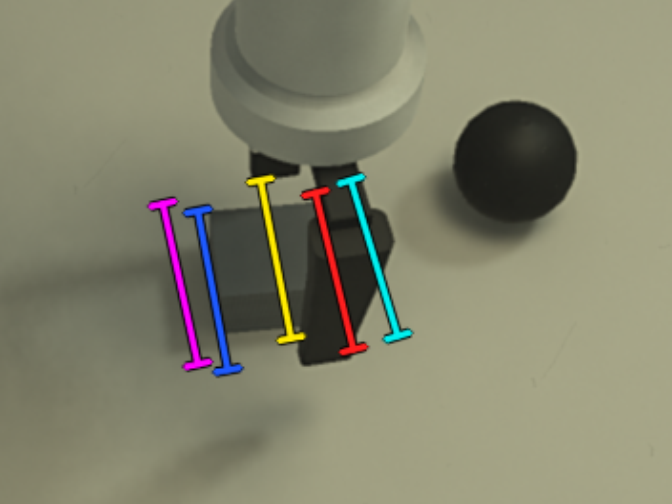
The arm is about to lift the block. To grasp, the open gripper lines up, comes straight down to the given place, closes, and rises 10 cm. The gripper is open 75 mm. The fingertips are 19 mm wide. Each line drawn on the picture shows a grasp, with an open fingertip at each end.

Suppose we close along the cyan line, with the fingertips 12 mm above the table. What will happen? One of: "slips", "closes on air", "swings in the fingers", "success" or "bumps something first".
closes on air
